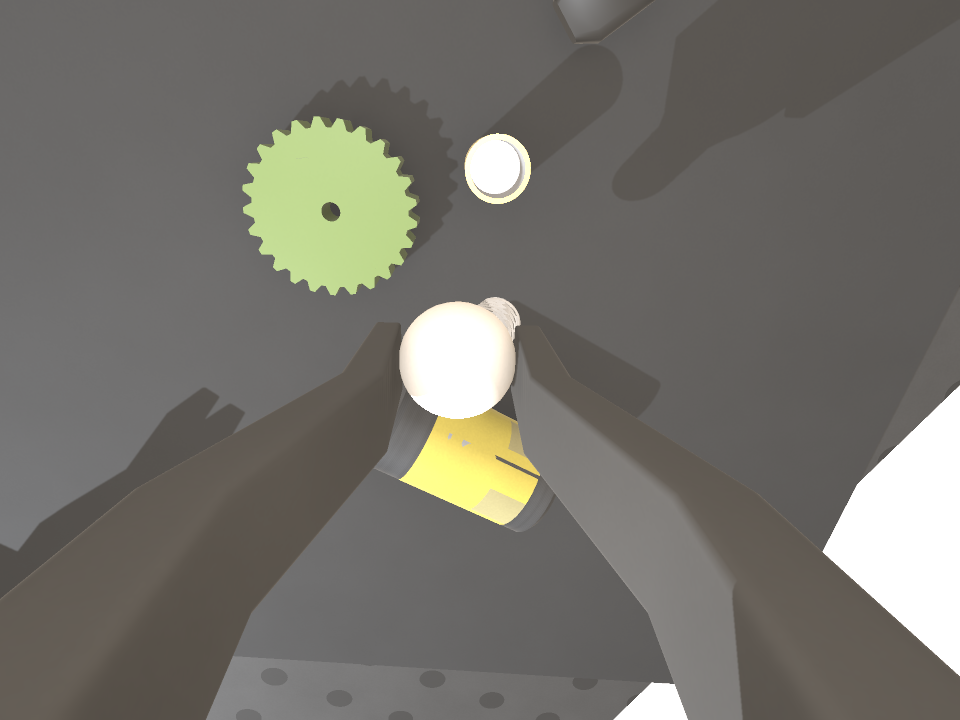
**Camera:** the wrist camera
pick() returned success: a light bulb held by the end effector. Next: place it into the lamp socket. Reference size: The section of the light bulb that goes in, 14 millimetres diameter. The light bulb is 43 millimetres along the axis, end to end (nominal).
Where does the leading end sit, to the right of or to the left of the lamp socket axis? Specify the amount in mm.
0.5 mm left
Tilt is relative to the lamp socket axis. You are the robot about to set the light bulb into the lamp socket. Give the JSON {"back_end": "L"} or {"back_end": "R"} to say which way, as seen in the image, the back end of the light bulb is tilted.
{"back_end": "L"}
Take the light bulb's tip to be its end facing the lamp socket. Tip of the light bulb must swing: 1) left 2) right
1
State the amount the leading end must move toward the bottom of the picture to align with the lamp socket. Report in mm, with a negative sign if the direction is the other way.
-39.0
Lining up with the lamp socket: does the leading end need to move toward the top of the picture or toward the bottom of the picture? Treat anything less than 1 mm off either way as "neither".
up
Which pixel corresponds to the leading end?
(497, 320)
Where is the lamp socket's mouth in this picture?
(497, 169)
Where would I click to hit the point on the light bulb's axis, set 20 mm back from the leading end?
(473, 344)
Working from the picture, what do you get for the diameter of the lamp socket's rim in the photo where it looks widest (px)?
59
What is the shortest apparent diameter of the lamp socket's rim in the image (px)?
55
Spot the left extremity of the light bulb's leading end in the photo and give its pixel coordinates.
(475, 318)
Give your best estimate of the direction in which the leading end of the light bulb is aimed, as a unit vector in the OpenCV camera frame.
[0.33, -0.37, 0.87]
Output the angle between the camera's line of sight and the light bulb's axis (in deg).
25
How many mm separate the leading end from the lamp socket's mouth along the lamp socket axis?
Hard to tell from nearly end-on: about 7 to 23 mm. A side view would settle it.
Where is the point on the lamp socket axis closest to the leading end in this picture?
(501, 172)
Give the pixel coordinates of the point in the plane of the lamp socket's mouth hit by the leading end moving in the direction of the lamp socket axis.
(494, 305)
